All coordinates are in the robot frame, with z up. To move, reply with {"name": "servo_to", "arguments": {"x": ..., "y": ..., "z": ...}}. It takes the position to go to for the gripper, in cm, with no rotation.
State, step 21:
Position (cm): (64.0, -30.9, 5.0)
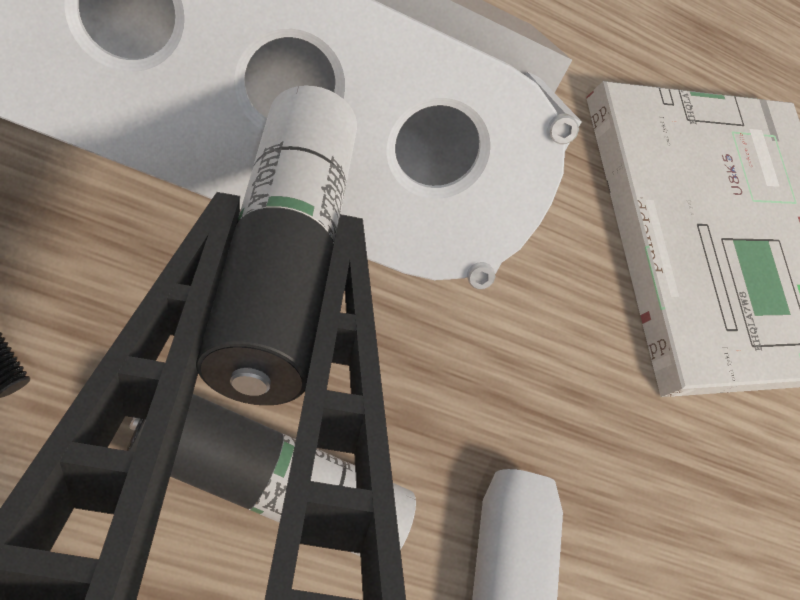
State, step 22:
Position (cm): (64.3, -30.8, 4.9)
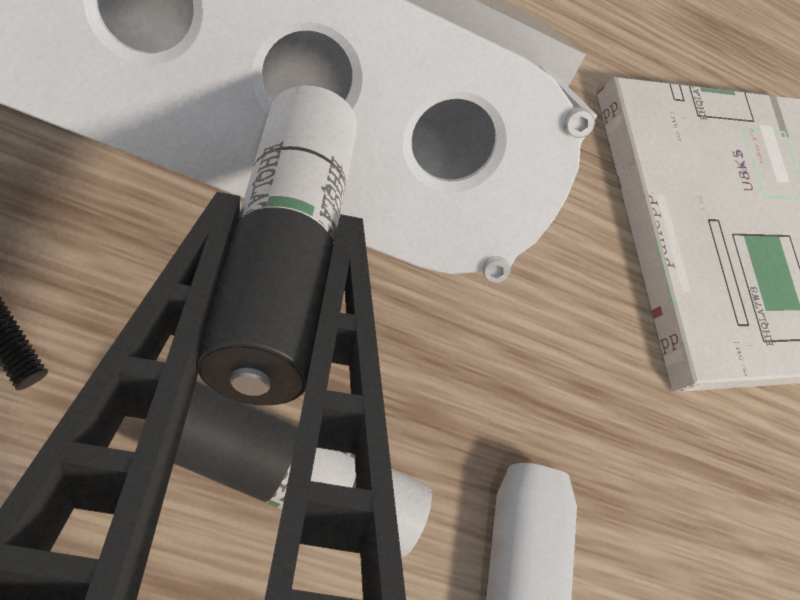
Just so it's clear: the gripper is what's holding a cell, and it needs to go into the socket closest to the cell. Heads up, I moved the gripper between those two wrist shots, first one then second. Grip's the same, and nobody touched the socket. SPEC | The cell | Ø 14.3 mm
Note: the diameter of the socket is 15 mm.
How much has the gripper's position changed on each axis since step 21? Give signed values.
(0.3, 0.1, -0.1)

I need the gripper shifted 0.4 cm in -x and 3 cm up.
{"name": "servo_to", "arguments": {"x": 63.9, "y": -30.8, "z": 7.9}}
